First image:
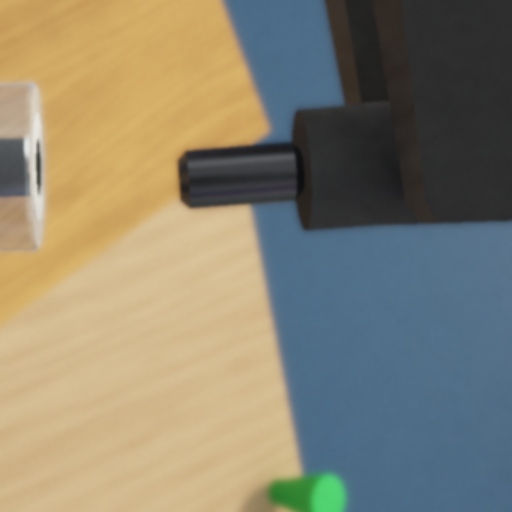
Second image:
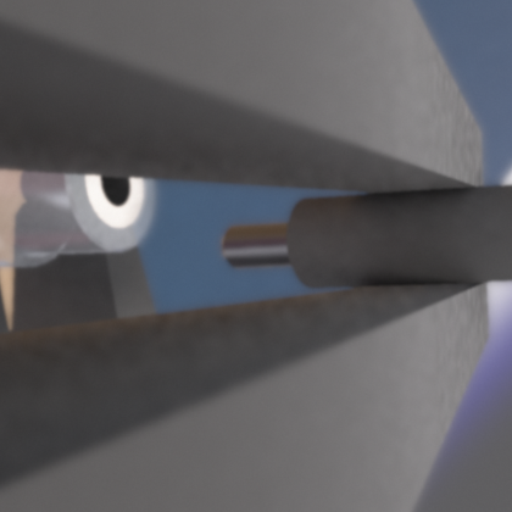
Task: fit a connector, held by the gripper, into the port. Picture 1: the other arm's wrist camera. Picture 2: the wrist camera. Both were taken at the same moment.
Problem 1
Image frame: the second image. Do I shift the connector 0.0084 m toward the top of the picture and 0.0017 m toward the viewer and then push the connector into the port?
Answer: No. Tilt the connector's rear end 4 degrees away from the viewer, pivoting on its leading end. Then make that move, and guide it straight in.

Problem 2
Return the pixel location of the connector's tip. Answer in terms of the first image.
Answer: (178, 180)

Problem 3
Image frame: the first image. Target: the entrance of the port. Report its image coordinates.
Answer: (37, 167)

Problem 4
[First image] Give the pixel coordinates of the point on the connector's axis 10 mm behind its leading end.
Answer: (289, 171)

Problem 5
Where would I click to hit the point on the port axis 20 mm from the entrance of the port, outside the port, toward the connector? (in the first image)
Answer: (240, 163)

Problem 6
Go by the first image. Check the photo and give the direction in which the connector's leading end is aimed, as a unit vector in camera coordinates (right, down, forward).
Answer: [-0.99, 0.07, 0.10]

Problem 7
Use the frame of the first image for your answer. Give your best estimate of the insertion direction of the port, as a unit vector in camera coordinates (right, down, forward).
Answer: [-0.99, 0.01, 0.12]

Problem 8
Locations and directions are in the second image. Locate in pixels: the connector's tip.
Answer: (230, 247)

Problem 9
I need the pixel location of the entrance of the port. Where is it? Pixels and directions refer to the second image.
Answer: (115, 183)

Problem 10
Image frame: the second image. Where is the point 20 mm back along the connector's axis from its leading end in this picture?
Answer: (379, 239)

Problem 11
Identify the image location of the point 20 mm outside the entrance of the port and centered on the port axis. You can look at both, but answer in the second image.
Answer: (265, 175)

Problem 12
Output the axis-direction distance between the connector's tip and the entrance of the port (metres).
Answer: 0.0137

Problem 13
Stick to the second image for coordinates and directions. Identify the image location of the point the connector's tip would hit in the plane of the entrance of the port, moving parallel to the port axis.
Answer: (131, 250)

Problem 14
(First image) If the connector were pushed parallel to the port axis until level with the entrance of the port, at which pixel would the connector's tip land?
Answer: (29, 183)
